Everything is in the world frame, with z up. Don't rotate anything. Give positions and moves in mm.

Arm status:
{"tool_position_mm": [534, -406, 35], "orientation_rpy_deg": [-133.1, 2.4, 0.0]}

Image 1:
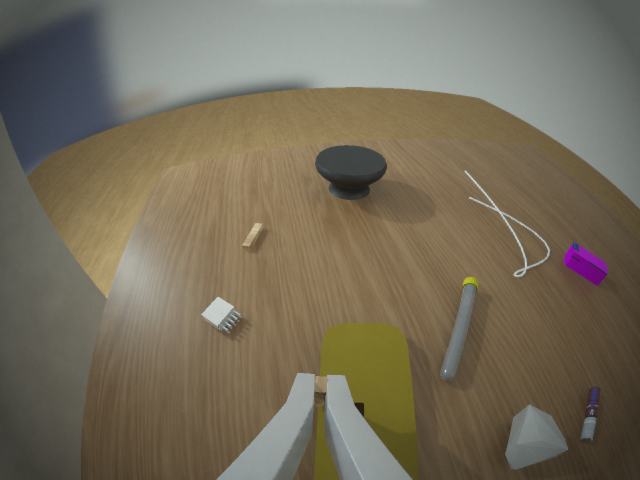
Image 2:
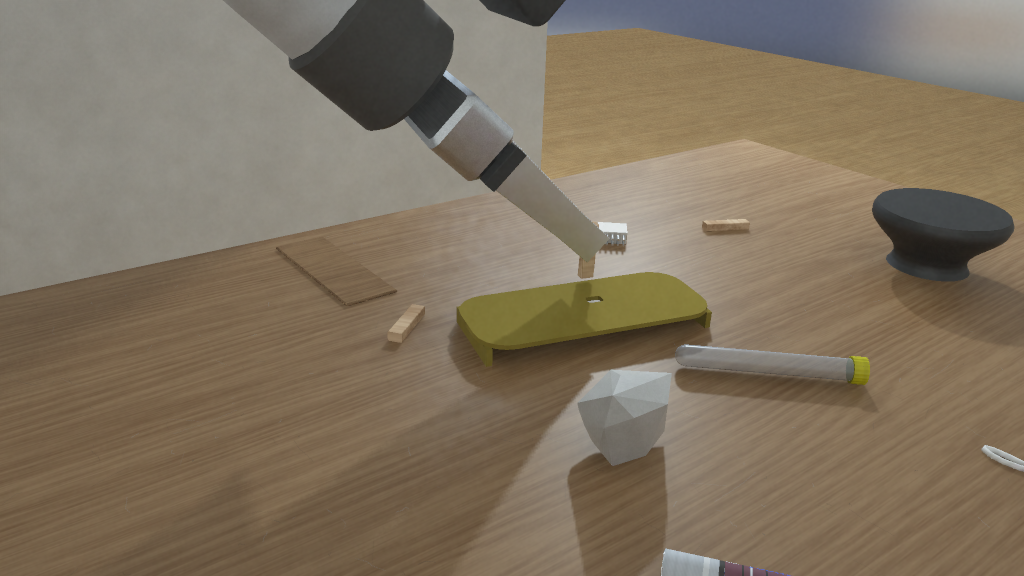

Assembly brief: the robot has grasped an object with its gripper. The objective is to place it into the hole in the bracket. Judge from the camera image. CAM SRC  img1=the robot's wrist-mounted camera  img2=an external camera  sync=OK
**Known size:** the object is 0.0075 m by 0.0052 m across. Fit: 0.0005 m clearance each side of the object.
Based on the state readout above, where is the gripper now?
[534, -406, 35]
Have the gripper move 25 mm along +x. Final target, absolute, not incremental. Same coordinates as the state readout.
[559, -406, 35]
